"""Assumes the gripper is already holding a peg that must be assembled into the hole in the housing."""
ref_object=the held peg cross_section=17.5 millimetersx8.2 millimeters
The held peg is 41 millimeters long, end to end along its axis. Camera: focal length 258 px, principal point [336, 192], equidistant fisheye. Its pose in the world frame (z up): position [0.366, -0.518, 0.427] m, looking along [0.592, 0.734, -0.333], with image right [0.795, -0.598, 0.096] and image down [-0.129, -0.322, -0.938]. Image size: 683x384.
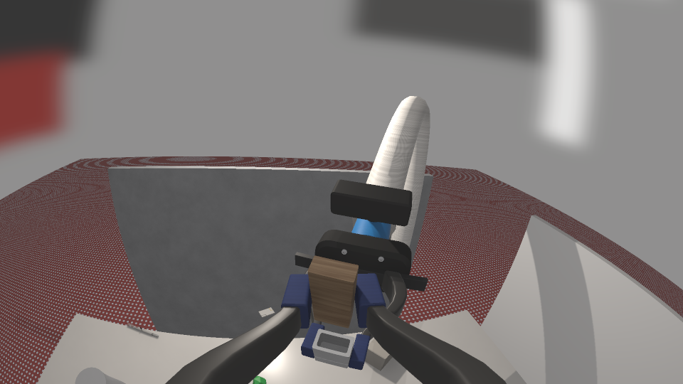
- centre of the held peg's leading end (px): [333, 317]
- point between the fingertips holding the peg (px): [333, 285]
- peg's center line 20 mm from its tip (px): [333, 297]
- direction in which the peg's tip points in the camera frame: [-0.01, 0.80, 0.59]
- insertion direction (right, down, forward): [-0.01, 0.80, 0.59]
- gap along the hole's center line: 37 mm
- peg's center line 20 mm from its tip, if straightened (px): [333, 297]
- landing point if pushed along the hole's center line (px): [333, 342]
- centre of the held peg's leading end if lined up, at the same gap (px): [333, 317]

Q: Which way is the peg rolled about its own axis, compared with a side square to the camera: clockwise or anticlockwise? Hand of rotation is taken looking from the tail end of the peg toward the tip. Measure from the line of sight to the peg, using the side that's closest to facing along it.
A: clockwise

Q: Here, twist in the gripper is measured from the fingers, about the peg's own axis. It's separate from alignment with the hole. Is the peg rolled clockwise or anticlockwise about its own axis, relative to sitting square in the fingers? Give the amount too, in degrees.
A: 16° clockwise

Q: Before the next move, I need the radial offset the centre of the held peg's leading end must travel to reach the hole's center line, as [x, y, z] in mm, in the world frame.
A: [-0.3, -0.2, -0.1]

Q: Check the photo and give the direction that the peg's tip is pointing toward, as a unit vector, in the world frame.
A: [0.24, 0.18, -0.95]

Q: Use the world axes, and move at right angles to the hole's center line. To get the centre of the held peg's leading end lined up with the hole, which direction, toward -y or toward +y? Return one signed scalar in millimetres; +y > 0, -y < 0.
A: 0

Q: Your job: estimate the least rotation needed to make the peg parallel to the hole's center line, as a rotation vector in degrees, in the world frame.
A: [0, 0, 0]
